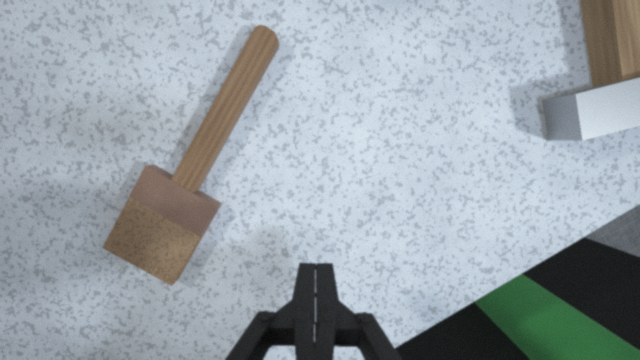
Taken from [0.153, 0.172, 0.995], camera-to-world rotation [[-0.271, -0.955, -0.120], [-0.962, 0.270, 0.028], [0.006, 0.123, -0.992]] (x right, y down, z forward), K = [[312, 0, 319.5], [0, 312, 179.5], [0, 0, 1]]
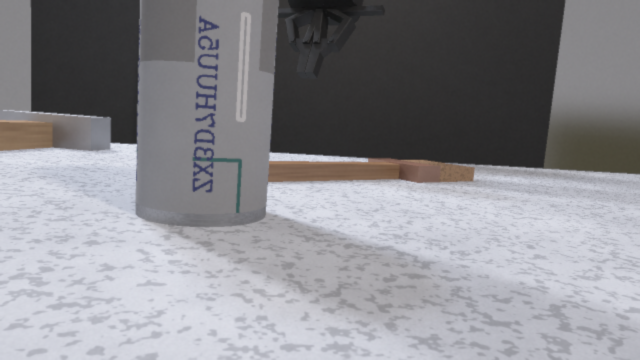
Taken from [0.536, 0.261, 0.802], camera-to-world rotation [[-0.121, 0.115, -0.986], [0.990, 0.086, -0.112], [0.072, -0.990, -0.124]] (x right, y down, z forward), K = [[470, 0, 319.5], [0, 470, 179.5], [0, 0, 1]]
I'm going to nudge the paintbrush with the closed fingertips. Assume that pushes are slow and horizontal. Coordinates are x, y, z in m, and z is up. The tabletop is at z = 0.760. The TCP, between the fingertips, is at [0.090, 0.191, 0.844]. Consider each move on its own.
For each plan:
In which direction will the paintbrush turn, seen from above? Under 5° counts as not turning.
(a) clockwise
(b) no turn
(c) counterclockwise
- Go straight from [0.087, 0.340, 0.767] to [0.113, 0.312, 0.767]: b
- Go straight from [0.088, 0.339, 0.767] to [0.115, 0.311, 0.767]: b
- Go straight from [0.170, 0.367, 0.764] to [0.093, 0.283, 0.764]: c
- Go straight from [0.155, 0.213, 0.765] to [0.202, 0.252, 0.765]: c
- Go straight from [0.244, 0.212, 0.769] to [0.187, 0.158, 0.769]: a
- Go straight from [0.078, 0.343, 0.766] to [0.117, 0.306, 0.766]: b
